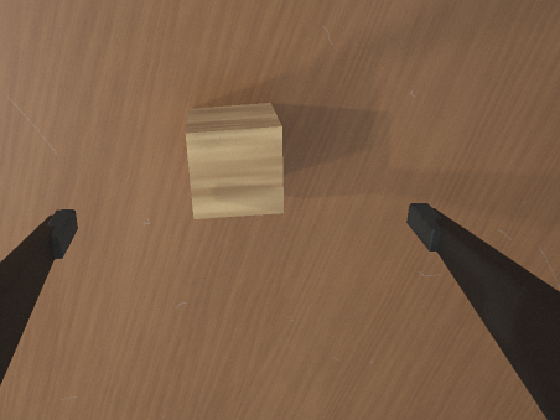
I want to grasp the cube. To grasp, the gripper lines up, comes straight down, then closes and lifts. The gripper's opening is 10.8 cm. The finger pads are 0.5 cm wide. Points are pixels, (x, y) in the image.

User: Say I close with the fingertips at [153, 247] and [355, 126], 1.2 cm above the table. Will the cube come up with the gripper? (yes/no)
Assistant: no
